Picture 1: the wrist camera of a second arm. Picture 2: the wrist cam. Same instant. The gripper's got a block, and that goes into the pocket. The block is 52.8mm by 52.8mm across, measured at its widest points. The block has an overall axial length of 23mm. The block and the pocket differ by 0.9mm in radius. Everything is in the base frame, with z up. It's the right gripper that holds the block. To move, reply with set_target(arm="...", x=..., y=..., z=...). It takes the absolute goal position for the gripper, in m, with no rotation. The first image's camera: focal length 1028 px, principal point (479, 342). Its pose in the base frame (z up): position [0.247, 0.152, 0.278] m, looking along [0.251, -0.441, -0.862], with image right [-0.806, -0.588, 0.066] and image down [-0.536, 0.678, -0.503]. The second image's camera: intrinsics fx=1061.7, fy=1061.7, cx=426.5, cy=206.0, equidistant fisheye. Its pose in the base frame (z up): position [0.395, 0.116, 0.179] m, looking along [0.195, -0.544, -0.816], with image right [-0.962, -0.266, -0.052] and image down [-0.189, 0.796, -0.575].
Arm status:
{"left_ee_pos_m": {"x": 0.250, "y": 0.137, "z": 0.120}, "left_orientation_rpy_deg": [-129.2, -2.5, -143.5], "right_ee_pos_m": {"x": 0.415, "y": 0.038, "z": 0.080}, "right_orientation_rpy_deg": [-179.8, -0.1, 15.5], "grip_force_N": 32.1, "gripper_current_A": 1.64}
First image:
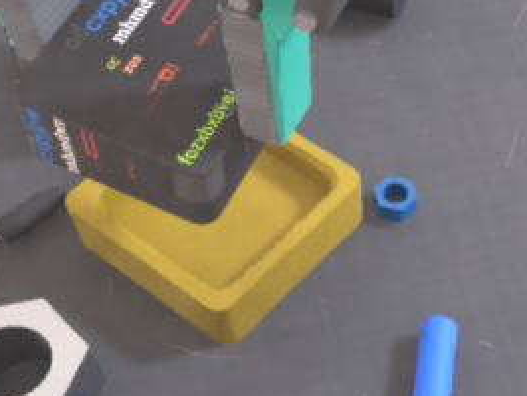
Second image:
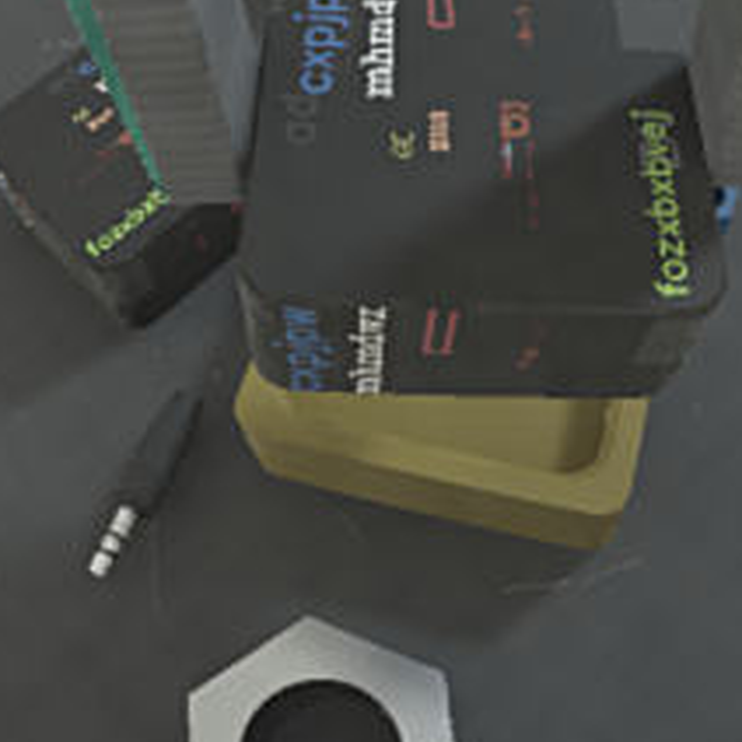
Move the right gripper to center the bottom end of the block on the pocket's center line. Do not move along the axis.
set_target(arm="right", x=0.418, y=0.026, z=0.080)
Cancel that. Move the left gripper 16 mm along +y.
set_target(arm="left", x=0.250, y=0.153, z=0.120)
